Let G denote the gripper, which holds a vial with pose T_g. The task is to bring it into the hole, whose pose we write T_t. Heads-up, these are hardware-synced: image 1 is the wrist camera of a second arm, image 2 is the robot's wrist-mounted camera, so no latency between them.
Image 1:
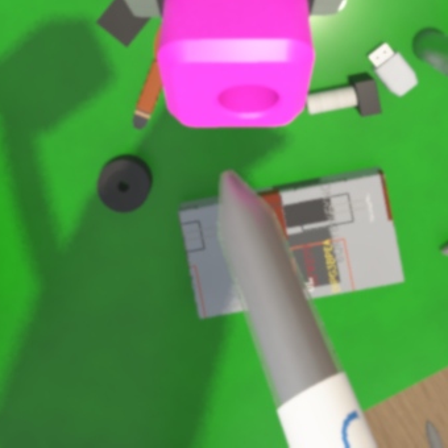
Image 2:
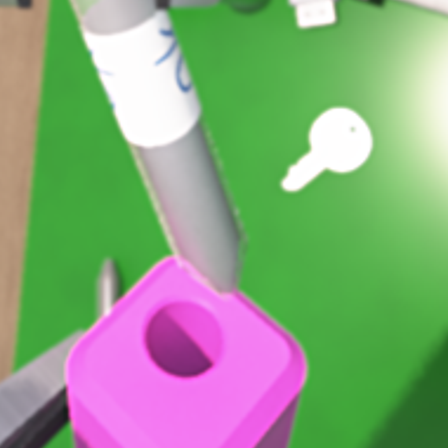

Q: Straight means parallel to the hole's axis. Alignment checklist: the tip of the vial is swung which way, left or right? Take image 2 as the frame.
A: right

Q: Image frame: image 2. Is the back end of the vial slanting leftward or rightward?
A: It slants leftward.

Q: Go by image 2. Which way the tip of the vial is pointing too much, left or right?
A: It points too much to the right.

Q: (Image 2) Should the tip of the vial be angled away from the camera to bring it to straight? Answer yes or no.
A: yes

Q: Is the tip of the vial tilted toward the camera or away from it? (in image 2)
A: toward

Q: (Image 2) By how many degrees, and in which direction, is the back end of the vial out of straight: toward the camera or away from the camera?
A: 10°, away from the camera

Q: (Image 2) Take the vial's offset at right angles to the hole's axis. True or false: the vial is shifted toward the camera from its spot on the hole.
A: False

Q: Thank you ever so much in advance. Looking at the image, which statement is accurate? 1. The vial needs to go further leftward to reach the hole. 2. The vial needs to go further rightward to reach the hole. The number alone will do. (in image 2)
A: 1

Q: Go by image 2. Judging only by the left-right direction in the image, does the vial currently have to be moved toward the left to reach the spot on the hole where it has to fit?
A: Yes
